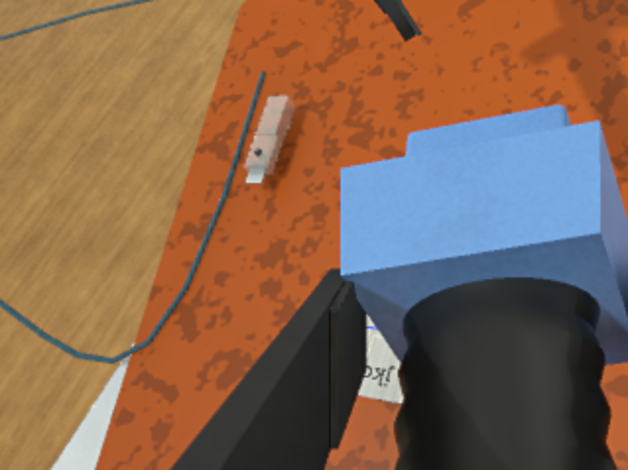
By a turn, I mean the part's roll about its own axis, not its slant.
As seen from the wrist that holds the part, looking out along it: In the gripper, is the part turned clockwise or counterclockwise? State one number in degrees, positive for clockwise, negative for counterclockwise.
-15
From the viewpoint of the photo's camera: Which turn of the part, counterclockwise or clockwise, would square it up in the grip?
Clockwise
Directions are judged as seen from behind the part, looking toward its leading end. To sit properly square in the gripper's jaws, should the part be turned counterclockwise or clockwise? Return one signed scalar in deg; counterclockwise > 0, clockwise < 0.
-15
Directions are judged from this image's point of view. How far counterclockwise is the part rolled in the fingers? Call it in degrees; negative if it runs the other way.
15
